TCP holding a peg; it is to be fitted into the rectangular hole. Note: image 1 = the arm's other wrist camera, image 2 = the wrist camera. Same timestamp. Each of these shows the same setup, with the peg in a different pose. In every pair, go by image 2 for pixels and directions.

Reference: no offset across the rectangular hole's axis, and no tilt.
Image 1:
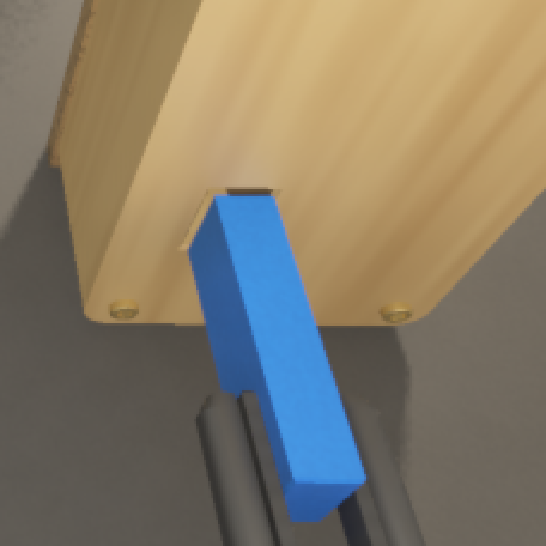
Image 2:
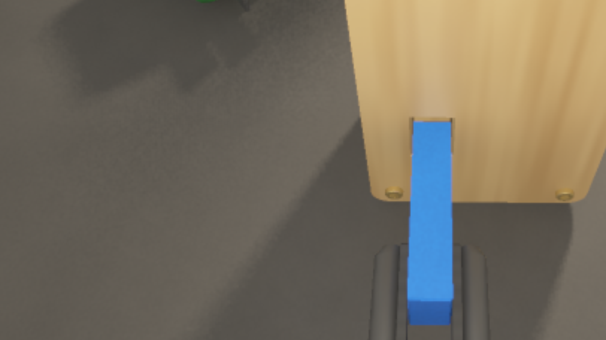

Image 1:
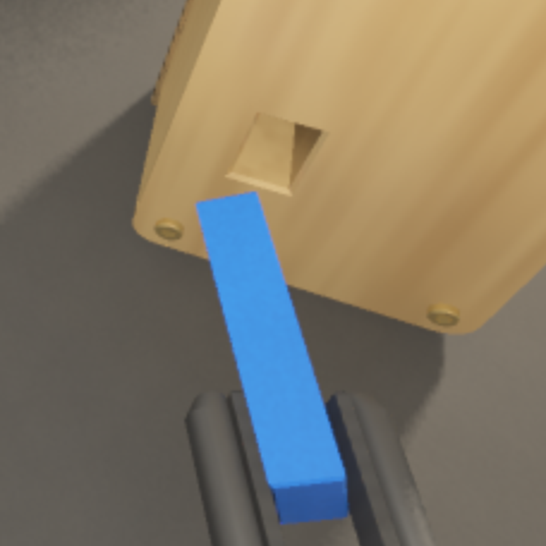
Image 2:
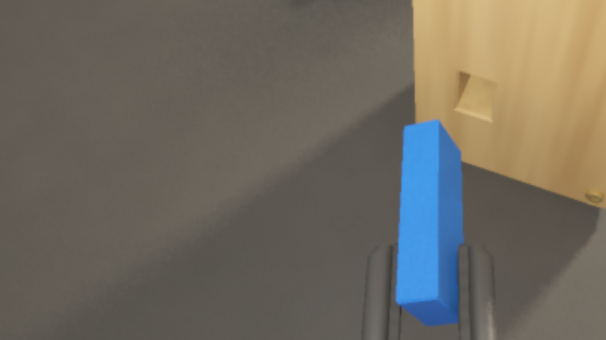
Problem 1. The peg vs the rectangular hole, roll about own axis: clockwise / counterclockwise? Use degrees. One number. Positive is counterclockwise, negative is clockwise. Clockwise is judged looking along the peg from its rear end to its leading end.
+22
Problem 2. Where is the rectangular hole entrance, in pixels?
(474, 96)

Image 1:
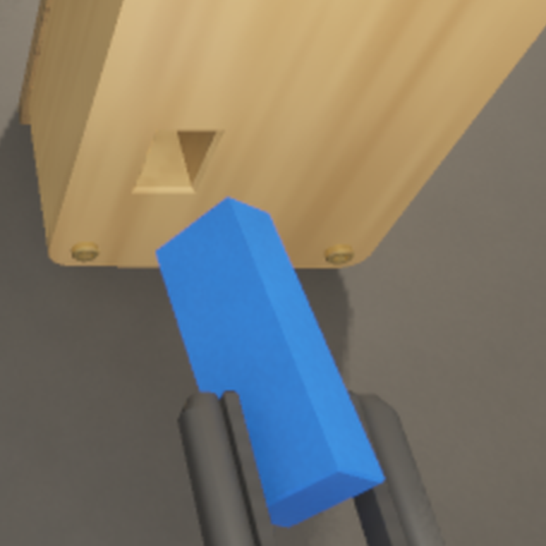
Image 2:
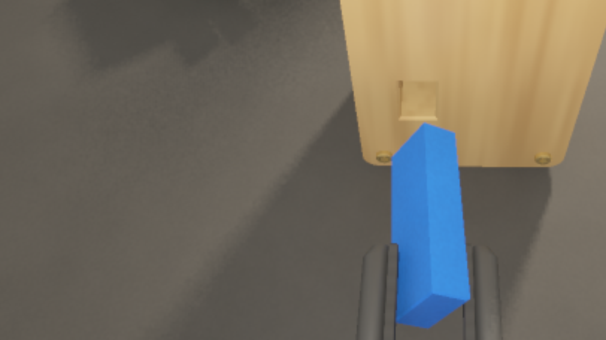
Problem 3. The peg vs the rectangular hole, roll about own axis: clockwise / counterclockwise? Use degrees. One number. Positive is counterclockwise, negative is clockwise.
-31
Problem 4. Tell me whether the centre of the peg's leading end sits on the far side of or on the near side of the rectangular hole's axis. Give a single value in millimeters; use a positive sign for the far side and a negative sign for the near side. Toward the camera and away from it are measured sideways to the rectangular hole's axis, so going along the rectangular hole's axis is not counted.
-1.9
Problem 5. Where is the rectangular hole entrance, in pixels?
(417, 101)

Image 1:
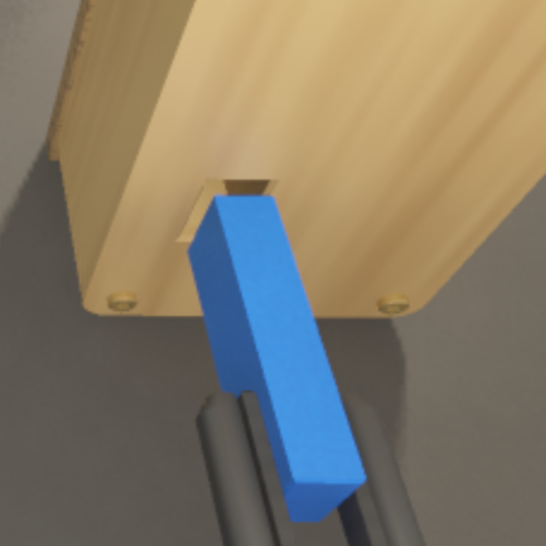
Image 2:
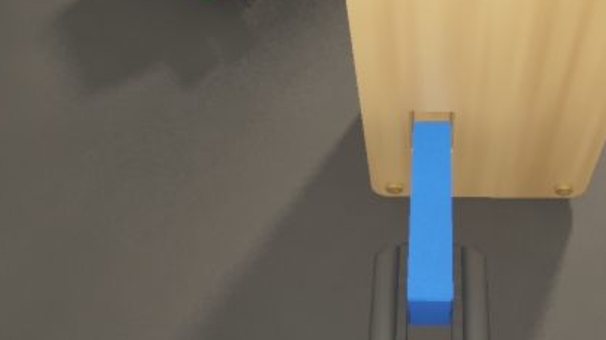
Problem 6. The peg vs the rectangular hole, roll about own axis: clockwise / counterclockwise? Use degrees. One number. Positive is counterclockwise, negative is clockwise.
0
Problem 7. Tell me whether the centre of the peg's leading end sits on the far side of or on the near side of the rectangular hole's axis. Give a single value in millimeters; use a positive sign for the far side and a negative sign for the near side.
+0.1
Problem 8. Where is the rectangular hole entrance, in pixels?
(431, 132)
